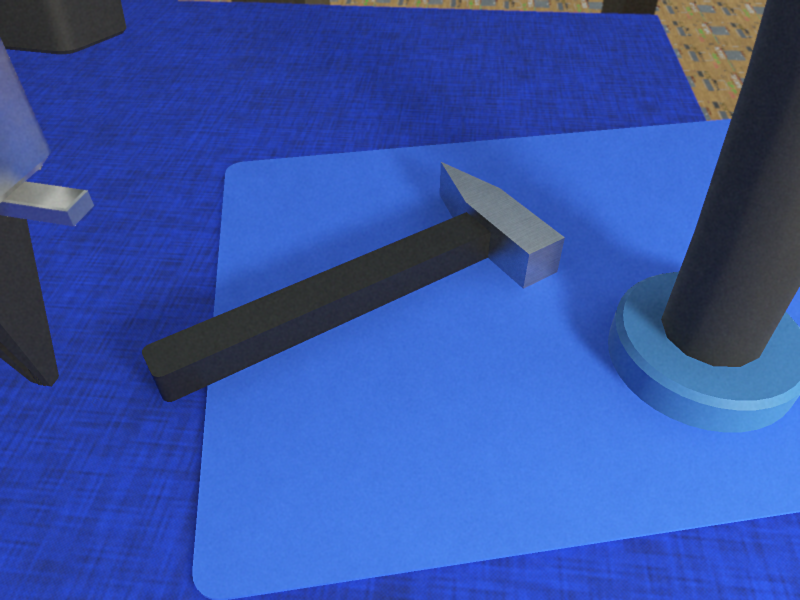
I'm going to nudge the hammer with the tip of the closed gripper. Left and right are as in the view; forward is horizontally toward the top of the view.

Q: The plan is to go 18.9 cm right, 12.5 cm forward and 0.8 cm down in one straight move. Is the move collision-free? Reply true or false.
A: true
